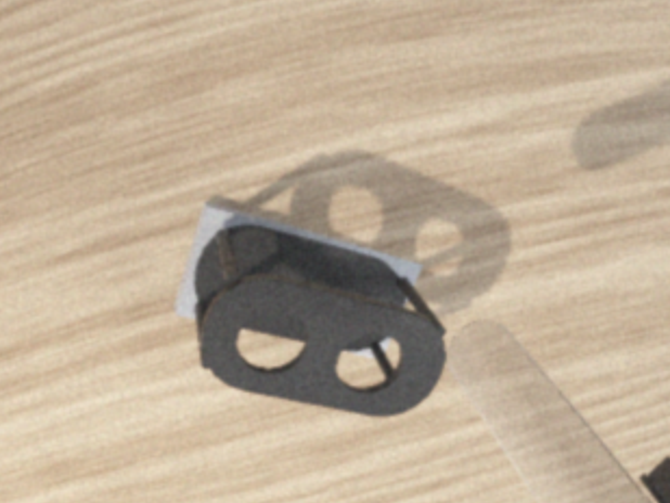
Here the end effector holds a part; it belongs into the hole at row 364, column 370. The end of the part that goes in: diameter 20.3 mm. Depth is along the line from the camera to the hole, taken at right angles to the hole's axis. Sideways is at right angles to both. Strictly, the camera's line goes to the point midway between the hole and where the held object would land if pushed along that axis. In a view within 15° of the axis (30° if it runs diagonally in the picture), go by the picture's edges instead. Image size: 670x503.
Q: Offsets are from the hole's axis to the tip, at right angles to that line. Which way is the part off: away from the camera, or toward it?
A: toward
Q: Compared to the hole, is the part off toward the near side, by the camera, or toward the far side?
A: Toward the near side, 8.9 mm.
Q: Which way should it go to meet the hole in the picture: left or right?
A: Left
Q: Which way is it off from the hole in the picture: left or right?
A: Right
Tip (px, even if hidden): (478, 349)
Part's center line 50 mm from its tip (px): (556, 451)
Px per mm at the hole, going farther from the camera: 2.5
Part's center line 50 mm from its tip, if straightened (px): (556, 451)
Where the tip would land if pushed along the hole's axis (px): (436, 295)
